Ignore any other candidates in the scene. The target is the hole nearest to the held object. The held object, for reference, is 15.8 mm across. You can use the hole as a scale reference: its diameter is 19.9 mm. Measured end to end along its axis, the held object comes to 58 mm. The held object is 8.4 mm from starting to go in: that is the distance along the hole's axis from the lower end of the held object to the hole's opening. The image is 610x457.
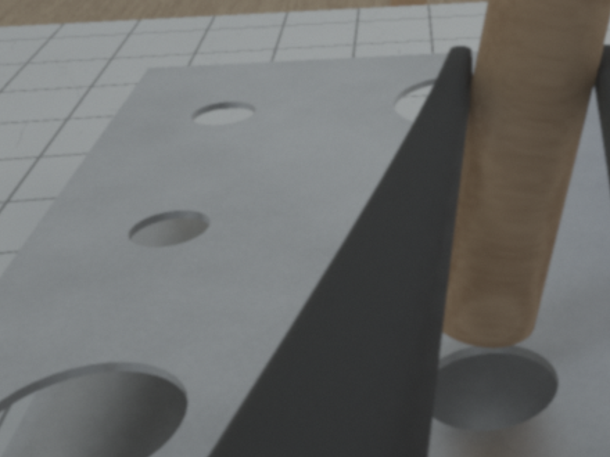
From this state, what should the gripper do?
Swing the held object's top 13° to the left and 2° away from the viewer, pivoting on its leading end. Move the held object 0.0053 m toward the viewer. Then guide it straight in.
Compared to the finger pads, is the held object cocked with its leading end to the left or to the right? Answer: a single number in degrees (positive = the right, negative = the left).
-12
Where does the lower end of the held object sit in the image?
(481, 313)
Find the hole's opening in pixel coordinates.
(488, 384)
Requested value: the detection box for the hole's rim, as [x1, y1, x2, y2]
[418, 343, 558, 430]
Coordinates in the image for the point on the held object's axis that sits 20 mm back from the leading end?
(508, 193)
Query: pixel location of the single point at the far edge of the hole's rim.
(486, 344)
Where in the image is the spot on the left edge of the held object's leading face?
(427, 307)
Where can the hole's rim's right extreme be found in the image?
(558, 378)
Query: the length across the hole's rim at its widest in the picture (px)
141
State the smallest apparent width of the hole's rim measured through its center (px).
85
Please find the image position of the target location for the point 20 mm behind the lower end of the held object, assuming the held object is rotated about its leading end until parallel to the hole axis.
(475, 189)
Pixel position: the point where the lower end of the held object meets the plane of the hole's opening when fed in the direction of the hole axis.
(484, 362)
